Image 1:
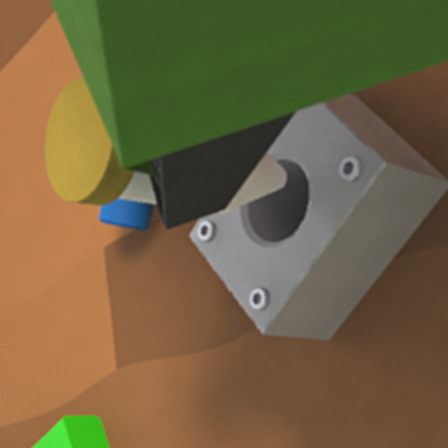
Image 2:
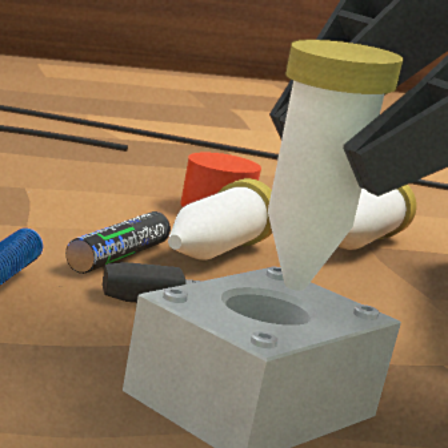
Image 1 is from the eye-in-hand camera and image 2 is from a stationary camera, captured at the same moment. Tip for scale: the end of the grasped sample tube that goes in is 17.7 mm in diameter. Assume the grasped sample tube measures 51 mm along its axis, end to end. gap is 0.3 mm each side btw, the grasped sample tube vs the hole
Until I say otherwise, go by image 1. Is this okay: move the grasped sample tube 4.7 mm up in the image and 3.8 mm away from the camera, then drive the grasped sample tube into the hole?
No. That move goes the wrong way. Tilt the grasped sample tube's rear end 3° up in the image, pivoting on its tip. Shift the grasped sample tube 4.7 mm down in the image and 3.8 mm away from the camera. Then slide it straight in.
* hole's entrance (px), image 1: (273, 200)
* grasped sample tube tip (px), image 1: (279, 178)
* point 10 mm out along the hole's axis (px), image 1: (241, 192)
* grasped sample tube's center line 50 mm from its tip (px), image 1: (81, 140)
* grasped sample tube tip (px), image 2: (295, 286)
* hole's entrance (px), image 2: (268, 305)
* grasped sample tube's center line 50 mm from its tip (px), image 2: (345, 55)
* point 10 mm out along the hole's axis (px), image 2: (278, 262)
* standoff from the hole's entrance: 4.1 mm
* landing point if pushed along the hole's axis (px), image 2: (291, 303)
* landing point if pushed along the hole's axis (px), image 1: (291, 182)
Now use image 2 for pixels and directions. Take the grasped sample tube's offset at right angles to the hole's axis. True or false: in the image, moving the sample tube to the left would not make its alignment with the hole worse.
True
